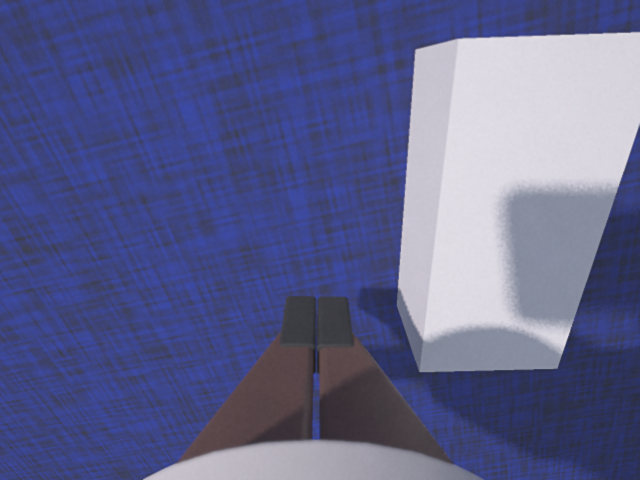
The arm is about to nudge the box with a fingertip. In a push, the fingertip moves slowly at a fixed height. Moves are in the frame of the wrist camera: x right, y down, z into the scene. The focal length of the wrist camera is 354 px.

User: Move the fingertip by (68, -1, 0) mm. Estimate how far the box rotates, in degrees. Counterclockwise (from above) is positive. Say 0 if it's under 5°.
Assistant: 42

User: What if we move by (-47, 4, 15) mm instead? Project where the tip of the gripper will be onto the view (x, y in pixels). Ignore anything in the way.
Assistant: (184, 313)

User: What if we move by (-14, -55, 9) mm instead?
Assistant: (276, 140)
